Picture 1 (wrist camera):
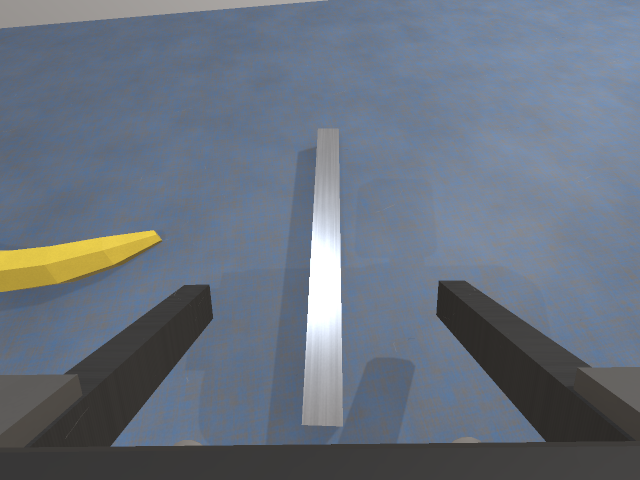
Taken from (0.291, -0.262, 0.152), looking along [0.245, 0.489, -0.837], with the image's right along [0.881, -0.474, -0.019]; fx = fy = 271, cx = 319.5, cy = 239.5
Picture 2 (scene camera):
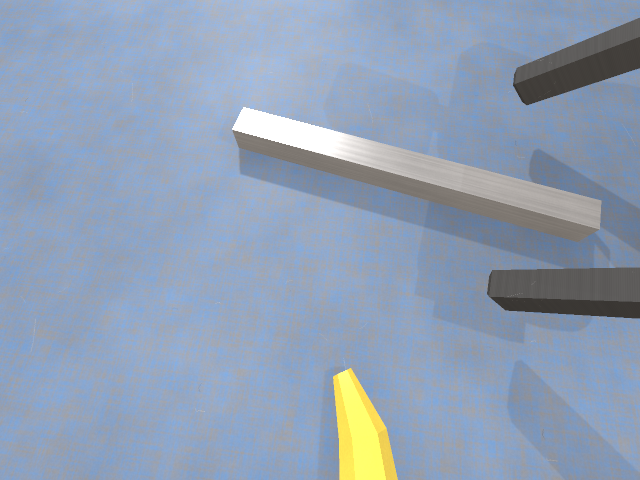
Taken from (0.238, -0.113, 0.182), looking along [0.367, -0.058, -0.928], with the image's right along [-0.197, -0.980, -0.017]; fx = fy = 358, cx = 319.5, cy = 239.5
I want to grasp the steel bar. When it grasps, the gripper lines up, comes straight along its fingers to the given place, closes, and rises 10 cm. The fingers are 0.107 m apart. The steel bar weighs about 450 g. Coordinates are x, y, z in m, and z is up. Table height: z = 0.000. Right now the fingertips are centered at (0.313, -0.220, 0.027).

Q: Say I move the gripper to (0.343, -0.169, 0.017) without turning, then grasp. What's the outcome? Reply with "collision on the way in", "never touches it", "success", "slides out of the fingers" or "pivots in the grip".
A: success

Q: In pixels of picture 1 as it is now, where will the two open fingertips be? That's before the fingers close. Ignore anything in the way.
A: (242, 216) and (412, 213)

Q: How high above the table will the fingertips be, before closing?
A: 0.017 m

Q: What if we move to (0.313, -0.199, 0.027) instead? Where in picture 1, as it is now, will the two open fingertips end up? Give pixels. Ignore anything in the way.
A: (201, 265) and (407, 262)
